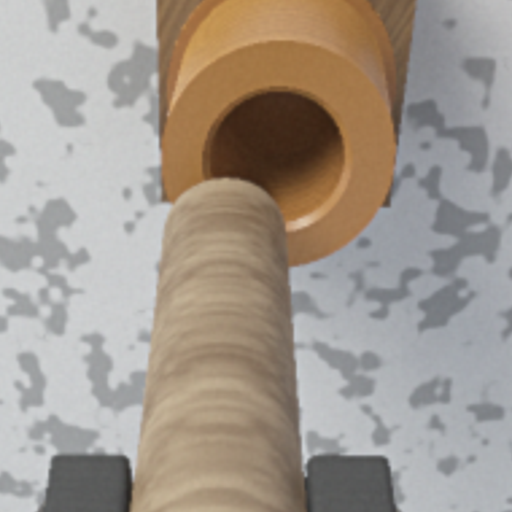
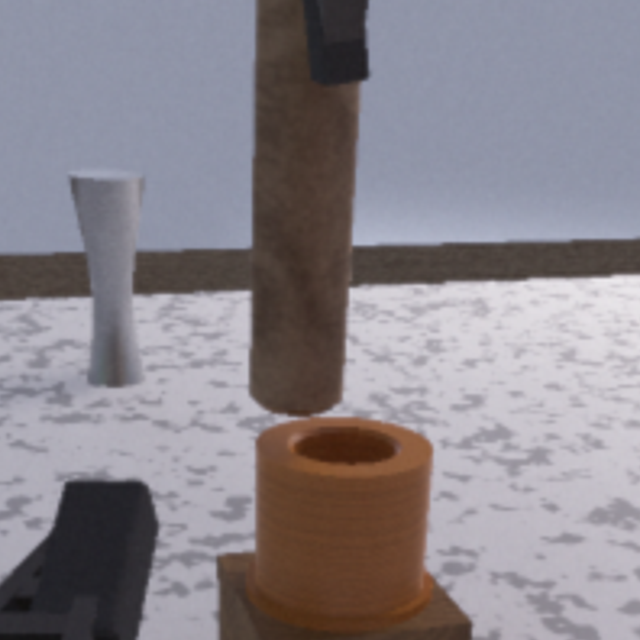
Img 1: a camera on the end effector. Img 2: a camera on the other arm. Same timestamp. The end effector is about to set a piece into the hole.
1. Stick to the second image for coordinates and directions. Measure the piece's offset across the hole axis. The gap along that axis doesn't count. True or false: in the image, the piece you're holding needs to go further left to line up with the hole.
False

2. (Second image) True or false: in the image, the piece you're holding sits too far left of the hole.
True

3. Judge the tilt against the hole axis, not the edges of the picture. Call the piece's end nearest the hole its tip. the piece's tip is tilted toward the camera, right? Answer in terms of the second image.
no

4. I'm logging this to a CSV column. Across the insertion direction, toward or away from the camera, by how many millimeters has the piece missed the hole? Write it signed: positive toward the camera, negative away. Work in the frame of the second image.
-4.7

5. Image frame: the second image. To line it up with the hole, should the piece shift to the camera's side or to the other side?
the camera's side
